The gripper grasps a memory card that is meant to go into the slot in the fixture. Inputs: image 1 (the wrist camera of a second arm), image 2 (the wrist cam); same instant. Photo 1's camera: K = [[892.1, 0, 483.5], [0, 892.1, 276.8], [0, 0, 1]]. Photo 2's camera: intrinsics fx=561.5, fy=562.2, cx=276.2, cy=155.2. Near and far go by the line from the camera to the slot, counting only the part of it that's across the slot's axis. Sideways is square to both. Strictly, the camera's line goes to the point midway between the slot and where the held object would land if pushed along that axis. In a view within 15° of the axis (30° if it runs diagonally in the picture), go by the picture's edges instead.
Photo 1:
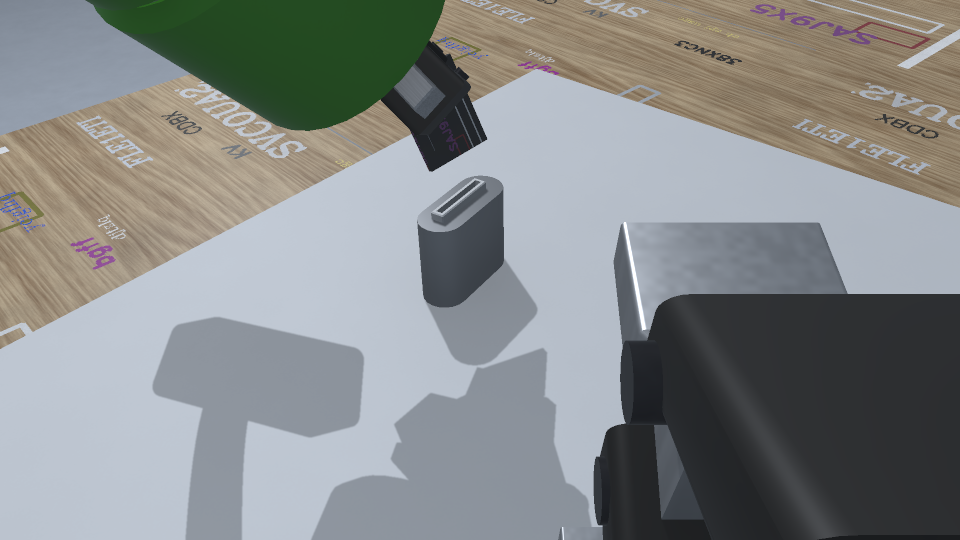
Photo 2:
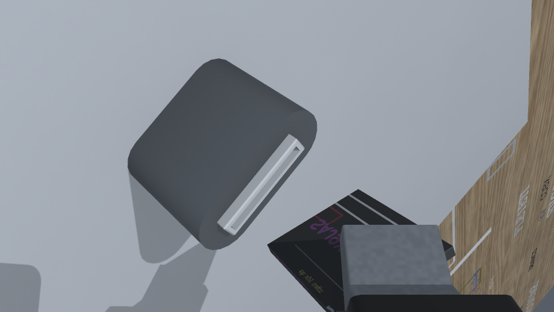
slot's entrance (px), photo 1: (459, 196)
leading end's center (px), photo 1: (458, 155)
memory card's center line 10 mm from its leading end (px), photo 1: (446, 129)
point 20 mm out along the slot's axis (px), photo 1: (456, 145)
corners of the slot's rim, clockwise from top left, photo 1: (436, 211), (475, 180), (481, 181), (441, 213)
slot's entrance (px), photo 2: (265, 188)
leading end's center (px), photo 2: (314, 219)
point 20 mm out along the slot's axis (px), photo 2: (325, 235)
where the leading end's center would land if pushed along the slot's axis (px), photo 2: (268, 183)
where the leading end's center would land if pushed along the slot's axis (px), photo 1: (460, 194)
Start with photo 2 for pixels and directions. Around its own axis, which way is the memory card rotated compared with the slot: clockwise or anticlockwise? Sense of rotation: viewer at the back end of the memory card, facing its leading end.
clockwise
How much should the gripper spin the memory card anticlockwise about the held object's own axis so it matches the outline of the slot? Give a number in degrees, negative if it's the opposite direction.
22.5
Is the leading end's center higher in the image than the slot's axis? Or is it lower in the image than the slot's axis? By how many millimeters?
higher, 1.2 mm
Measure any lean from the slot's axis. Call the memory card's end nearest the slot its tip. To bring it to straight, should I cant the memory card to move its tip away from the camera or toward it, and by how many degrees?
Tip toward the camera, 25.7°
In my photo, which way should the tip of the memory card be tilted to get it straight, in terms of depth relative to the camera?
Toward the camera
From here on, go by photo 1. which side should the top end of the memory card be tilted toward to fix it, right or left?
right
